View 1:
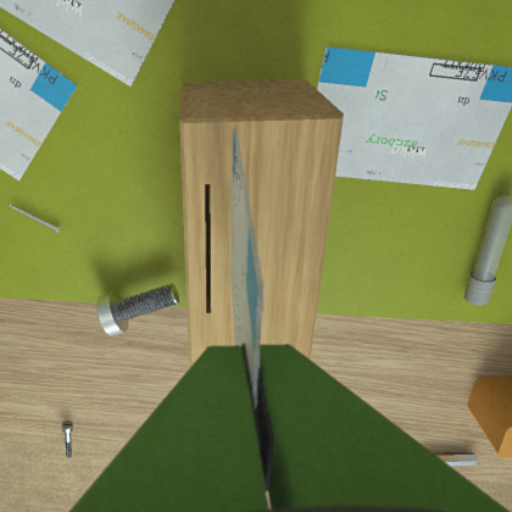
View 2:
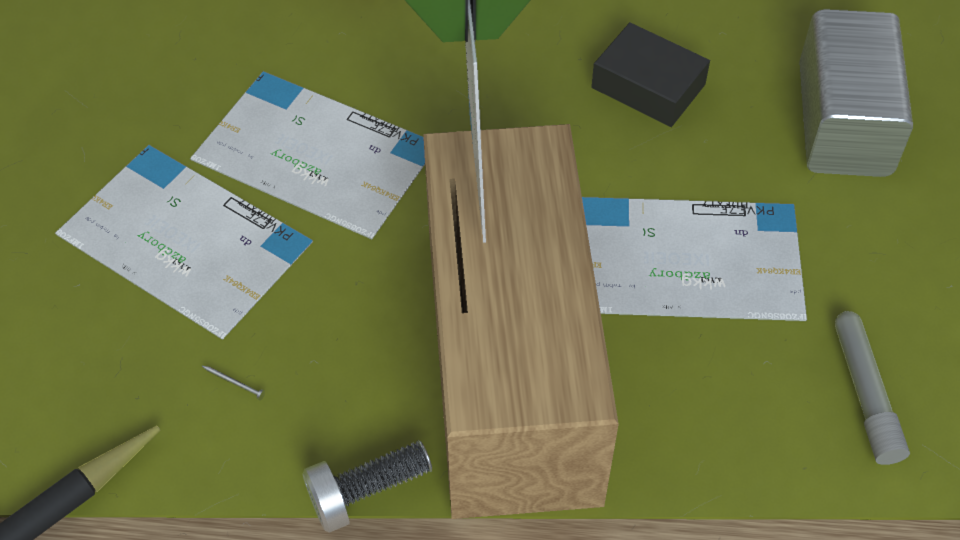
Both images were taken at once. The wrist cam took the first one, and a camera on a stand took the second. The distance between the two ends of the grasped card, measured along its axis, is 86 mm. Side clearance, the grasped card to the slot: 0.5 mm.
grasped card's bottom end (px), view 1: (233, 208)
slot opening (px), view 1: (208, 253)
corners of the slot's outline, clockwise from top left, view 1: (204, 185), (210, 185), (211, 312), (206, 312)
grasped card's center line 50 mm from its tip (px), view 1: (241, 295)
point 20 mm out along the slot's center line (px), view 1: (209, 283)
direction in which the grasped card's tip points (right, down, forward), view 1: [0.04, -0.53, 0.85]
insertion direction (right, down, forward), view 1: [0.01, -0.52, 0.85]
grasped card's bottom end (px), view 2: (477, 177)
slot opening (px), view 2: (458, 243)
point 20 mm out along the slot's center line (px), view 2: (457, 207)
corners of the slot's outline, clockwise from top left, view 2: (449, 179), (455, 179), (467, 311), (461, 312)
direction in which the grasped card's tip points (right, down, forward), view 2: [0.04, 0.56, 0.83]
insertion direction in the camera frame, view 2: [0.01, 0.57, 0.82]
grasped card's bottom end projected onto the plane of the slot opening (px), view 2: (477, 190)
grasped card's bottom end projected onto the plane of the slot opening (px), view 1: (231, 199)
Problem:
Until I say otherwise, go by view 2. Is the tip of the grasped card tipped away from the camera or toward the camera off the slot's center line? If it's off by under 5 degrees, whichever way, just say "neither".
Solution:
neither
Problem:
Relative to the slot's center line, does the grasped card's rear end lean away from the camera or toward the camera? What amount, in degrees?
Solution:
toward, 1 degree
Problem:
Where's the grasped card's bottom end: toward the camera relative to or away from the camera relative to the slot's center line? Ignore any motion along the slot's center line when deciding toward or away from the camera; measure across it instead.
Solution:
away
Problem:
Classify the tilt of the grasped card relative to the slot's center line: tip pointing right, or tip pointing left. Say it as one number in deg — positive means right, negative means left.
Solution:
+2
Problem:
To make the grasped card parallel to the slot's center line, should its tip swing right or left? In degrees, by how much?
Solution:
left, 2 degrees
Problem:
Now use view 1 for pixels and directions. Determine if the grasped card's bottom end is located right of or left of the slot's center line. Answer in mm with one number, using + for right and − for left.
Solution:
+10.4
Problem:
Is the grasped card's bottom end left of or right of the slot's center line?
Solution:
right
